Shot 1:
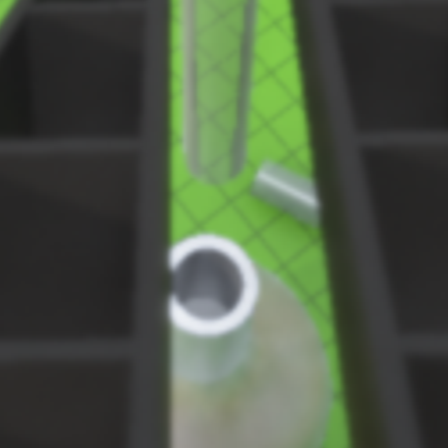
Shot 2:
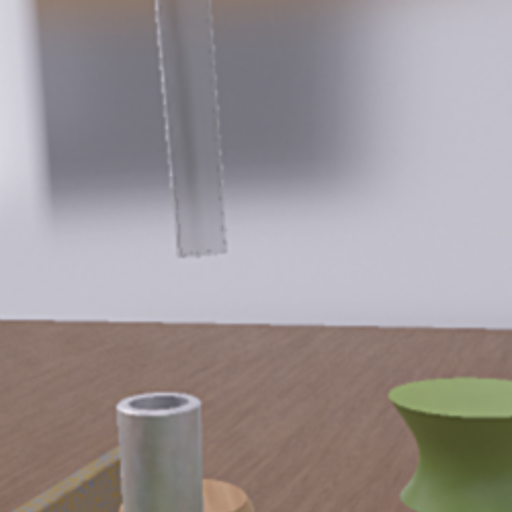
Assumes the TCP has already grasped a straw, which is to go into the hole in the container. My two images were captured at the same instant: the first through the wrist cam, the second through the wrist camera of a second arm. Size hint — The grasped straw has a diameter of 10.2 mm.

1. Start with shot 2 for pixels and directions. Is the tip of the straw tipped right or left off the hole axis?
right
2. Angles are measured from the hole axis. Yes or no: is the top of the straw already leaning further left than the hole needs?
yes
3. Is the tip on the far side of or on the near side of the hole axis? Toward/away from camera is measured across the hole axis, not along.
far side
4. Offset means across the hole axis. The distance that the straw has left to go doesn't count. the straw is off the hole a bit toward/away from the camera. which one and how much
away, 7 mm
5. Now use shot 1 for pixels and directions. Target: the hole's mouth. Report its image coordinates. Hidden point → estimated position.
[207, 283]
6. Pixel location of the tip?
[215, 154]
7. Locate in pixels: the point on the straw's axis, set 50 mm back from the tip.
[218, 36]
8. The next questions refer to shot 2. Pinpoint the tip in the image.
[202, 254]
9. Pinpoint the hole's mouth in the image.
[158, 402]
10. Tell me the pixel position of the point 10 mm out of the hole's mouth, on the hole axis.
[156, 354]
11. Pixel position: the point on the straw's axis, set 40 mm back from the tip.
[185, 37]
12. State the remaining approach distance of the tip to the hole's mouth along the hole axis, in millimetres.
29 mm
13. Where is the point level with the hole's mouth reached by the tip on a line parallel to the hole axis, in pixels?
[205, 393]
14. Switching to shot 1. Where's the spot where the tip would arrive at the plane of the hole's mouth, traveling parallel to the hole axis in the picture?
[208, 215]
